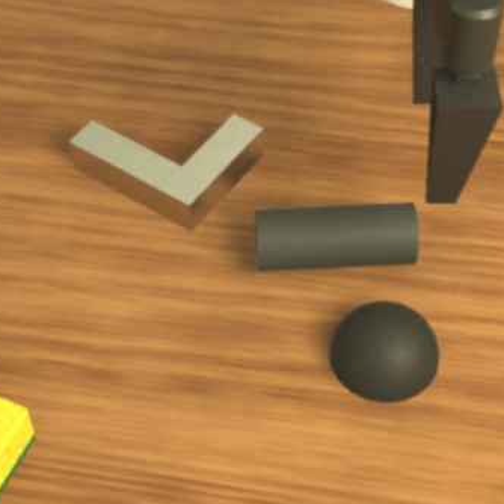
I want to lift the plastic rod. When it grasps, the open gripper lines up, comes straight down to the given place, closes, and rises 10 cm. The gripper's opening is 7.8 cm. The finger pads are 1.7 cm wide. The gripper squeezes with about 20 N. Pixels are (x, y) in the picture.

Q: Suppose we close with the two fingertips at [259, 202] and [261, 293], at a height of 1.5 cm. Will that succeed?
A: Yes.
